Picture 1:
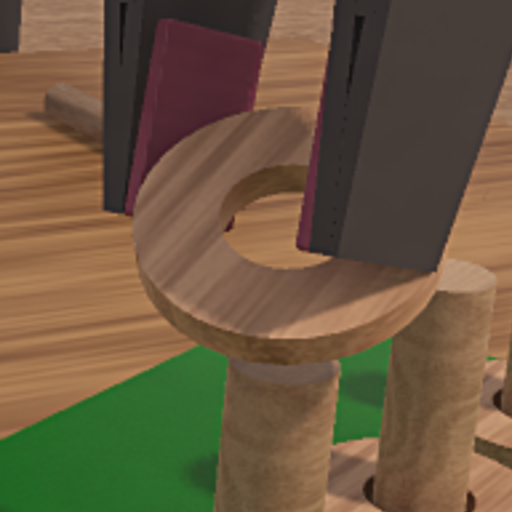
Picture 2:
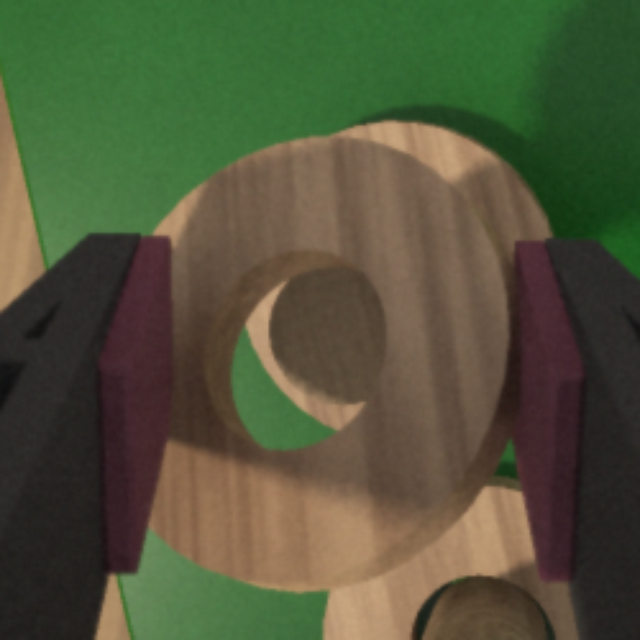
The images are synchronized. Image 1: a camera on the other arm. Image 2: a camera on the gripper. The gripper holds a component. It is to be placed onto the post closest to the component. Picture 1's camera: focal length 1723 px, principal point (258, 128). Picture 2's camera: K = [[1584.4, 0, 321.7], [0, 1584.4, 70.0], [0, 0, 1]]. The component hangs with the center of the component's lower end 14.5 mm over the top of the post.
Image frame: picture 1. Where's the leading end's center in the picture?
(291, 243)

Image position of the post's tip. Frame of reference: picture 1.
(284, 360)

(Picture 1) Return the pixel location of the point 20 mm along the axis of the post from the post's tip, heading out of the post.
(301, 201)

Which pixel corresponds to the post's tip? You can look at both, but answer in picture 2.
(339, 332)

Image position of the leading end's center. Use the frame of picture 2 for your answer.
(319, 362)

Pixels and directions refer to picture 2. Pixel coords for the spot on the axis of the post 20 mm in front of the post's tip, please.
(292, 373)

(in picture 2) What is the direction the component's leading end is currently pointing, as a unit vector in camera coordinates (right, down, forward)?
[0.43, 0.41, 0.81]

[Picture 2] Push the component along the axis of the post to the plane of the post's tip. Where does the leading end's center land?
(350, 333)

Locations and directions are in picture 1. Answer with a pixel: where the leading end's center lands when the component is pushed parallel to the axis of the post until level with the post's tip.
(279, 357)

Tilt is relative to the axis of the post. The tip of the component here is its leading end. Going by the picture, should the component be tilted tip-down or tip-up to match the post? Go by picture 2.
tip-up

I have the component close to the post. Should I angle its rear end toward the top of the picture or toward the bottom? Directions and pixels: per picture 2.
Bottom

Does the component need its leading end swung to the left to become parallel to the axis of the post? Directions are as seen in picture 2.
yes

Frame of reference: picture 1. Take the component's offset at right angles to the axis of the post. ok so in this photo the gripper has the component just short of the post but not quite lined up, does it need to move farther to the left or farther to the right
farther to the right

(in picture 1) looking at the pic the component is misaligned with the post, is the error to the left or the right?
to the left
